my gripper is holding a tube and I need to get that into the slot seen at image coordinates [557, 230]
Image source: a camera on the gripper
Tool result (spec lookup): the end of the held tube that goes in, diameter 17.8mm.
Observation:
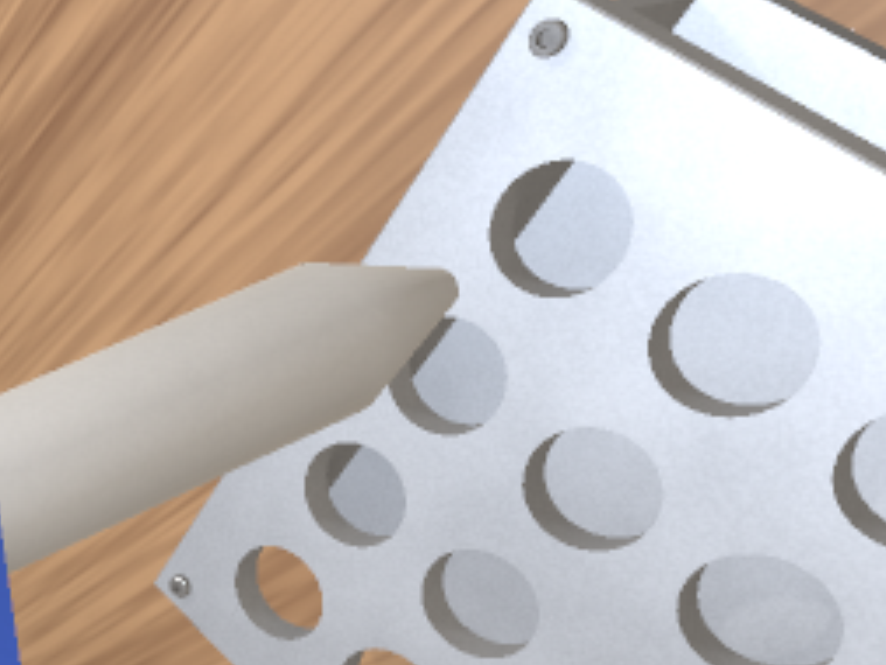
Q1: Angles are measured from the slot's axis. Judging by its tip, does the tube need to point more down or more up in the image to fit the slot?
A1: down

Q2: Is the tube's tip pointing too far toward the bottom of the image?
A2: No

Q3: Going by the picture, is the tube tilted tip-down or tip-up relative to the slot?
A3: tip-up

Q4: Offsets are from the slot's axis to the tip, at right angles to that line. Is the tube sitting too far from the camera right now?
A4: No

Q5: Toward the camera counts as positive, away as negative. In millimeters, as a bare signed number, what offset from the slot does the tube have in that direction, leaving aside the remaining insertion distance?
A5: 10.2

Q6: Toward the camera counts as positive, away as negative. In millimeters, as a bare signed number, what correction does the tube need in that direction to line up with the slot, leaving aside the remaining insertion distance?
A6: -10.2

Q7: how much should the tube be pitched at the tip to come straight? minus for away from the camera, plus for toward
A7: -20°
